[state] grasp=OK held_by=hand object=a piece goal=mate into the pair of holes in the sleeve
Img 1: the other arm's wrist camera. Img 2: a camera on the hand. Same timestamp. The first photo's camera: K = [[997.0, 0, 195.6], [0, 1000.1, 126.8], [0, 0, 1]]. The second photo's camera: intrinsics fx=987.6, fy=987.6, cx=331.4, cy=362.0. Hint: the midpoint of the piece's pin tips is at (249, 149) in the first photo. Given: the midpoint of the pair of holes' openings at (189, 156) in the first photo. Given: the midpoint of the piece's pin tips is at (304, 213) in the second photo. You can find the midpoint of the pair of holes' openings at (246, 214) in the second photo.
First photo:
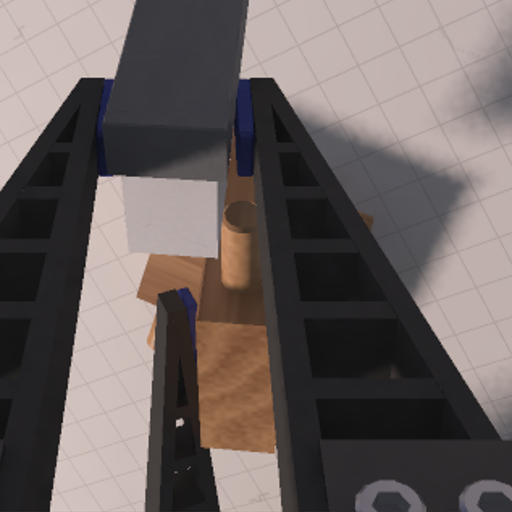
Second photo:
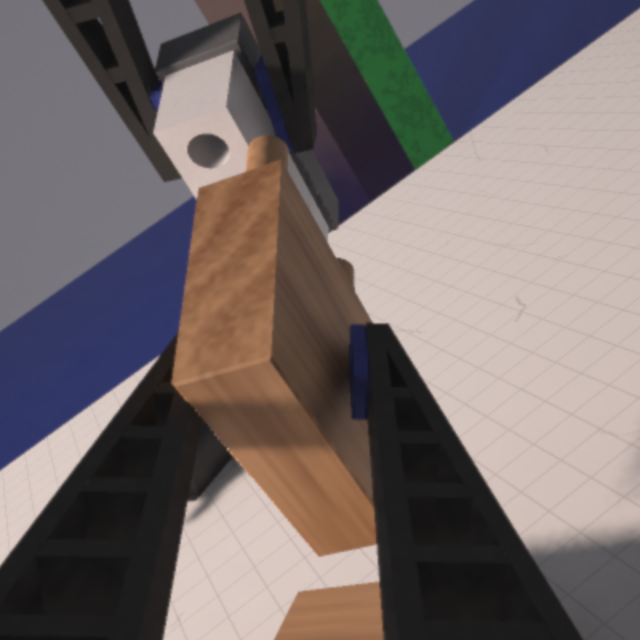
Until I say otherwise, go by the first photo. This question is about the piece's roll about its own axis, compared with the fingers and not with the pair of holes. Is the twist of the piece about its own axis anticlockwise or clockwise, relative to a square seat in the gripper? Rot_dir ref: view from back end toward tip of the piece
anticlockwise
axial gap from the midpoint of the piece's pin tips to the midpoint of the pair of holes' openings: 0.4 mm
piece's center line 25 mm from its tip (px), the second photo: (301, 315)
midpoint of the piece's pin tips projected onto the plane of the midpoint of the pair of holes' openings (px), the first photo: (249, 147)
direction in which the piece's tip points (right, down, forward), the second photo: [0.00, -0.76, 0.66]
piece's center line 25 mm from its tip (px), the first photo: (248, 249)
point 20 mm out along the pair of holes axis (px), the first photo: (192, 239)
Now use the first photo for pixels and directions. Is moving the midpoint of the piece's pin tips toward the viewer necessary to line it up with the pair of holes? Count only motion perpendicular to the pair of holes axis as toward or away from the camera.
yes
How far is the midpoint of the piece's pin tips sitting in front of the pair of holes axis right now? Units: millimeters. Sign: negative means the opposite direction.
-2.2
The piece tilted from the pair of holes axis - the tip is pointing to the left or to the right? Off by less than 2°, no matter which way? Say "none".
none
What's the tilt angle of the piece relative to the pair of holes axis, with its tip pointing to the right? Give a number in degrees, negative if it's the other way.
-0.3
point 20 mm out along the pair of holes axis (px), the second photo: (238, 293)
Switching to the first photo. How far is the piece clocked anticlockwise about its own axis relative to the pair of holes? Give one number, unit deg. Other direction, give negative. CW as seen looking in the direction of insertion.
0.3
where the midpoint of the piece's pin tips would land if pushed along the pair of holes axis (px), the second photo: (304, 211)
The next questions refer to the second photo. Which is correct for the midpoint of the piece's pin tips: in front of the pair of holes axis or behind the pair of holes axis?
in front
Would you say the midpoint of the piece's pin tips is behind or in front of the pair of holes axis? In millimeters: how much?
1.8 mm in front
